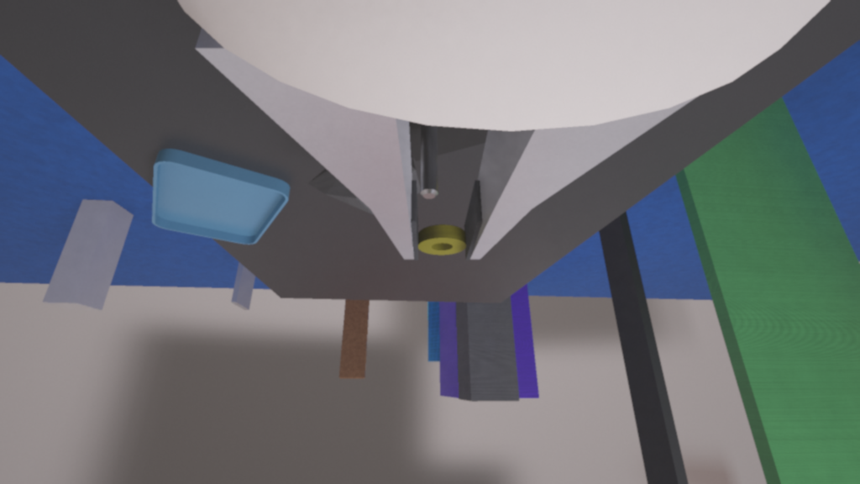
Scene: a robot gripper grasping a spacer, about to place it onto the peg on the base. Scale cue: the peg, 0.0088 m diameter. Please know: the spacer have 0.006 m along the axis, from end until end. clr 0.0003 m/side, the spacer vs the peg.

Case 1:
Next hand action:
Shift the spacer 6 mm left and 9 mm farther from the camera. Then guide it straight on.
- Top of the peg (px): (429, 196)
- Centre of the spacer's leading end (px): (441, 233)
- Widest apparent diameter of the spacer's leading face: 47 px
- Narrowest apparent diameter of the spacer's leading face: 18 px
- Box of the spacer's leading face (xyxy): [418, 224, 465, 242]
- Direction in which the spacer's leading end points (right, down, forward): [0.00, -0.93, 0.38]
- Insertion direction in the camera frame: [0.00, -0.93, 0.38]
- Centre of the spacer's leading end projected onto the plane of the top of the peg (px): (440, 187)
